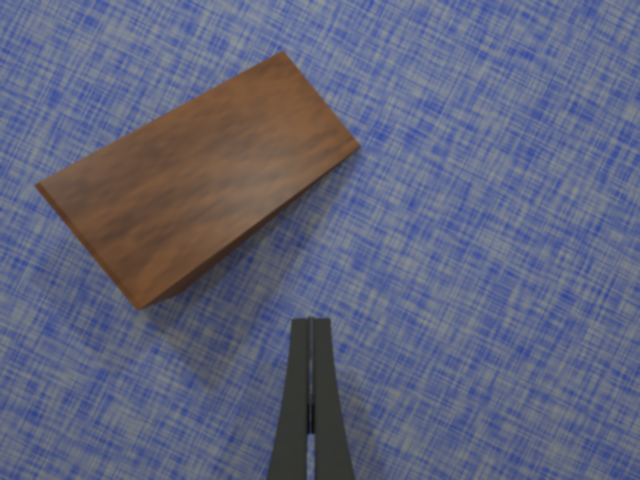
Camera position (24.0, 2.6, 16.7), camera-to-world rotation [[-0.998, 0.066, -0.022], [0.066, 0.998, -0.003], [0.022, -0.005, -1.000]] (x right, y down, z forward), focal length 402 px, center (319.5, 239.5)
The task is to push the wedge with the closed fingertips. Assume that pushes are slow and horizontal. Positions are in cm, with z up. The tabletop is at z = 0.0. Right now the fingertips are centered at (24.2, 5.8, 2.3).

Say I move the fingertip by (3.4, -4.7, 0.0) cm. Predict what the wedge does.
It slides along with almost no turn.

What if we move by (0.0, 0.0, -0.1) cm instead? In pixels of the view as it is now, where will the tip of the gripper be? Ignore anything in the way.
(311, 332)

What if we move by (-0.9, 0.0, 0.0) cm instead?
(336, 330)

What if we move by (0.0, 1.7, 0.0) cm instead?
(314, 380)

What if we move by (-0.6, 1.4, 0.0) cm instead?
(331, 370)
